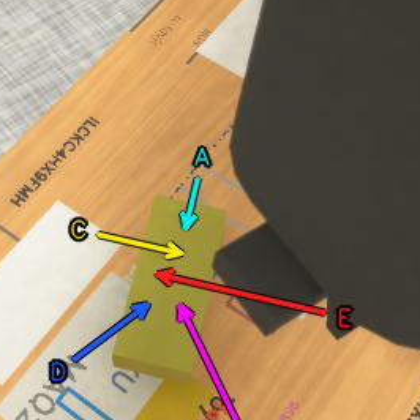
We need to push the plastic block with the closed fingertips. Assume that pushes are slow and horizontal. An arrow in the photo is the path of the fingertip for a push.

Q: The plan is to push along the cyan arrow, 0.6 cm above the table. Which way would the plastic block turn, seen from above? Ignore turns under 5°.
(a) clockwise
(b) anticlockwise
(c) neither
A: c
